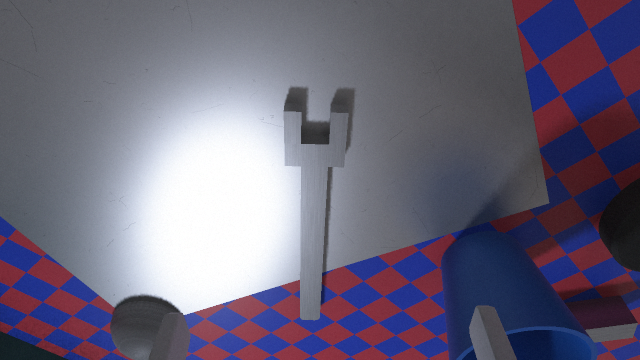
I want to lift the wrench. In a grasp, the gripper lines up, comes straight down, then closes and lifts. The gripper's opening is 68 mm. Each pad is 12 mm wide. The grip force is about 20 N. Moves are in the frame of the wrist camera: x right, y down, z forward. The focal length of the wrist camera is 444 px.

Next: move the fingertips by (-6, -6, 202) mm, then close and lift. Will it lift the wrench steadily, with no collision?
Yes.

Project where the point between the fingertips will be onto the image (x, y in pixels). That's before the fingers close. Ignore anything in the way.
(314, 219)
